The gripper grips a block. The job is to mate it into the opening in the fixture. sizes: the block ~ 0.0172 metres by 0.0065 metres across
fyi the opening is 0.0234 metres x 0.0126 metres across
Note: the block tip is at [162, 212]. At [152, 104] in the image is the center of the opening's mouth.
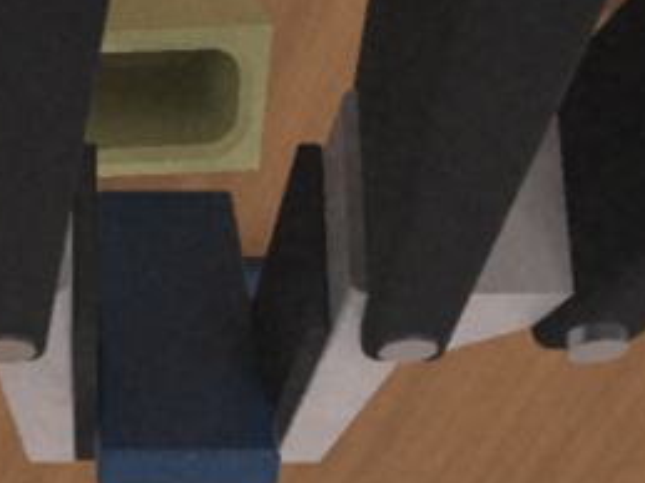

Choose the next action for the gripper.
Swing the block's rear end 6° right and 2° farther from the camera, pivoting on its tip. Move the block 3 mm right and 7 mm closer to the camera. Then push it straight in.
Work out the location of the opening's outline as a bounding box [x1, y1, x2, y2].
[62, 51, 245, 155]
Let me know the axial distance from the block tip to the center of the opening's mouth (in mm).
14
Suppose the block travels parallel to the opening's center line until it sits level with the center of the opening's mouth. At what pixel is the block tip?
[147, 163]
